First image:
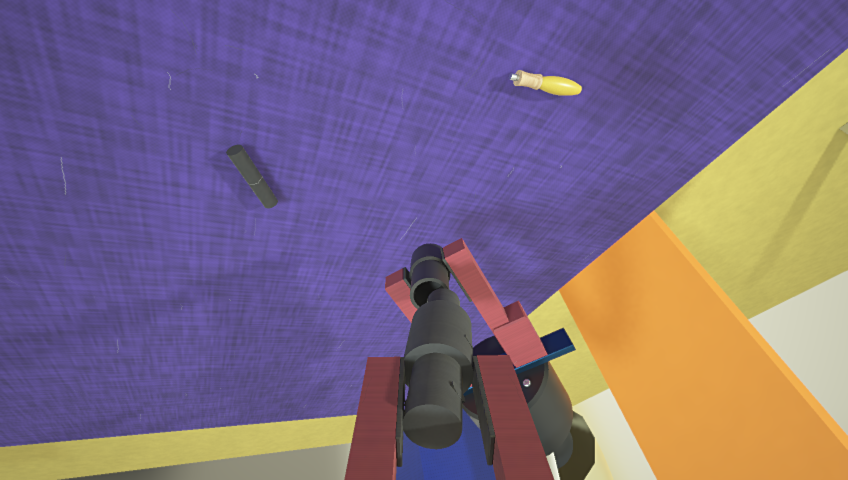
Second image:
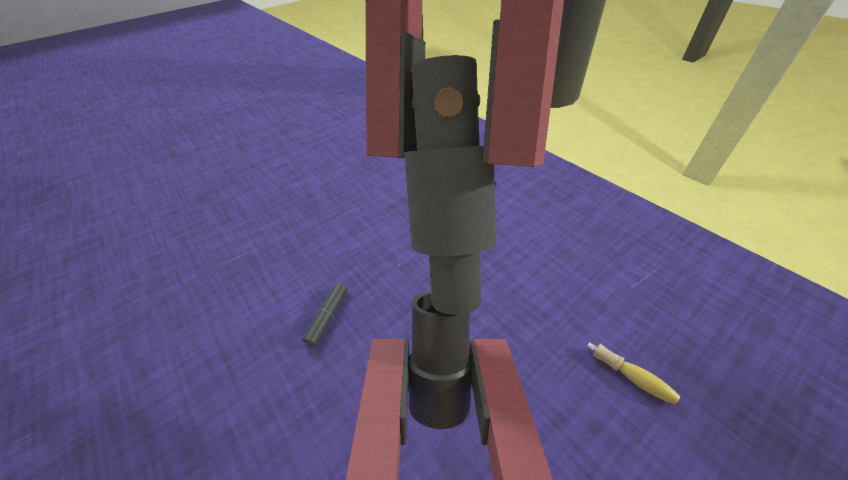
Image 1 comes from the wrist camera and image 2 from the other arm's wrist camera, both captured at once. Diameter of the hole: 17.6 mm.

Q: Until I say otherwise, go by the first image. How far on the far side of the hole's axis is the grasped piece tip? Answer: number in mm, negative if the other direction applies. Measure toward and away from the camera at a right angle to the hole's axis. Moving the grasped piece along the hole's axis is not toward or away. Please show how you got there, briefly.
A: The first image: tip at [443, 301], hole at [429, 295]
The second image: tip at [456, 304], hole at [441, 302]
Let g be the gap along the axis, d the offset away from the first image's camera, and s the offset to the right in the first image
s ≈ 7.2 mm
In the first image it looks 3.1 mm out along the axis: 0.51 g + 0.86 d - 0.03 s = 3.1
In the second image it looks -0.4 mm out along the axis: 0.91 g - 0.39 d - 0.17 s = -0.4
Solving: g = 2.0 mm, d = 2.6 mm
Answer: 2.6
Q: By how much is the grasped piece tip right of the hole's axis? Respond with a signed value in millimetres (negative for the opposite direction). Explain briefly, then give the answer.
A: Tip at [443, 301], hole at [429, 295]
Gap along the axis ≈ 2.1 mm
Pushed straight in, it lands at [443, 299]
Its miss has a component of 13.5 px right
Scale that way ≈ 1.88 px/mm
Offset = 13.5 / 1.88 = 7.2 mm
Answer: 7.2
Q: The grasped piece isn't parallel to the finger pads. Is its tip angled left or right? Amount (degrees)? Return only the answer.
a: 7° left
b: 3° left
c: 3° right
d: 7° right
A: d
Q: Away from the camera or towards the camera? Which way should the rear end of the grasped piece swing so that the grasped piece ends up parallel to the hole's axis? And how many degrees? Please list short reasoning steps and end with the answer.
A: Tip at [443, 301]
50 mm back along its center line: [437, 368]
If it were straight, that would be at [447, 368]
The difference has a component of 0.1 px towards the camera
At about 2.01 px/mm, that's 0.1 / 2.01 = 0.0 mm
Its rear end leans asin(0.0 / 50) = 0° that way
Answer: 0°
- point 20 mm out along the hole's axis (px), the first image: [429, 317]
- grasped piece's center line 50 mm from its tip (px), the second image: [448, 158]
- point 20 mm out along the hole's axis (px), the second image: [441, 250]
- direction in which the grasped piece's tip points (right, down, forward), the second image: [0.07, 0.97, 0.22]
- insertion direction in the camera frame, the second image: [0.00, 0.97, 0.25]
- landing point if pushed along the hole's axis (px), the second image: [456, 309]
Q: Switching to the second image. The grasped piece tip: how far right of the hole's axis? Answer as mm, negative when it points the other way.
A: 5.6
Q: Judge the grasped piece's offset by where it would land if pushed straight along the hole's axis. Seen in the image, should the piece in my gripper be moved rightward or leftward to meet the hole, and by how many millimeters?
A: Leftward, 5.6 mm
